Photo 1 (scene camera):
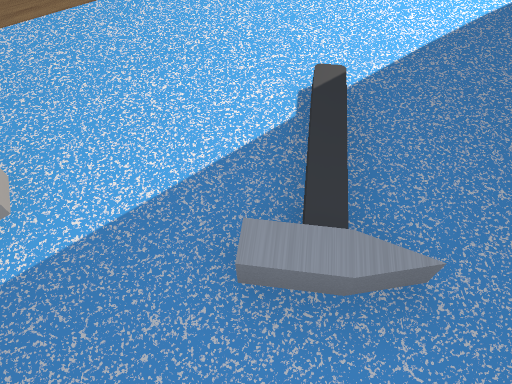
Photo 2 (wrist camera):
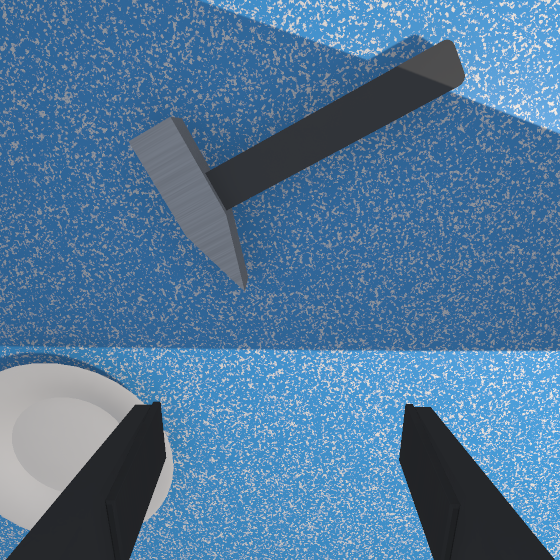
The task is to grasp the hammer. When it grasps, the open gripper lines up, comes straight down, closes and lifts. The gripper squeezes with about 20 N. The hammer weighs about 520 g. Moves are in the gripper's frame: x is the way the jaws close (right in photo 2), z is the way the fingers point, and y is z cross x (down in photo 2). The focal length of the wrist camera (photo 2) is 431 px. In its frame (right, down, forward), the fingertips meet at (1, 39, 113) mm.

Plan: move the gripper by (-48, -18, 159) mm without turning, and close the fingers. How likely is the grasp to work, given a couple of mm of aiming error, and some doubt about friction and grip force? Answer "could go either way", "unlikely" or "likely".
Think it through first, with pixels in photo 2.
Open fingertips: (150, 230) and (254, 230)
Their height above the table: 20 mm
Way in: clear.
The fingers overlap it by 7 mm from their tips.
Width at the pads: 32 mm
Once gripped, the pads press on it about 10° from head-on.
Weight: about 520 g
Center of mass: (206, 190), 23 mm horizontally from the middle of where it's gripped
The pads can hold that.
Answer: likely

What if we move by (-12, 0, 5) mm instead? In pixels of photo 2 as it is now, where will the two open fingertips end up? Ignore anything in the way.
(123, 418) and (351, 420)

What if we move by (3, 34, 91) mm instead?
(226, 365) and (353, 366)

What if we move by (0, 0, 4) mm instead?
(168, 418) and (397, 420)
